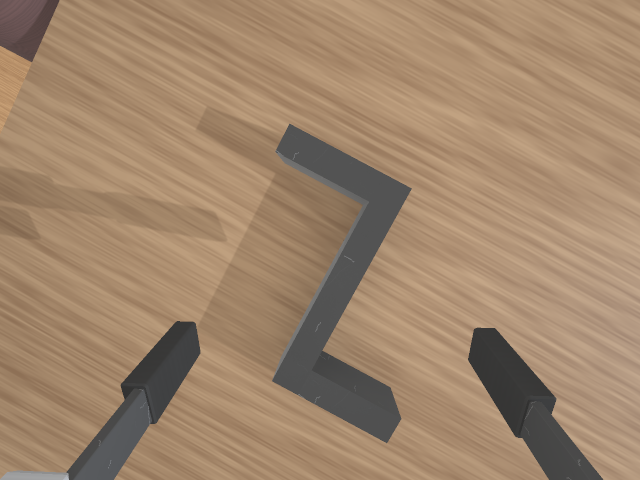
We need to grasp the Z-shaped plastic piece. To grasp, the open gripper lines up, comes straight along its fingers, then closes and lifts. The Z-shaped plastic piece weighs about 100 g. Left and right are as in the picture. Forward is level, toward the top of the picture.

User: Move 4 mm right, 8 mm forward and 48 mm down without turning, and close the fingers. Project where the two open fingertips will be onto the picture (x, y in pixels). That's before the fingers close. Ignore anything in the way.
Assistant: (244, 289) and (436, 292)

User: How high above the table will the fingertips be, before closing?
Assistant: 22 mm

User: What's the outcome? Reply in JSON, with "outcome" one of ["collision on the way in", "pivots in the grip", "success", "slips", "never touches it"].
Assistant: {"outcome": "success"}
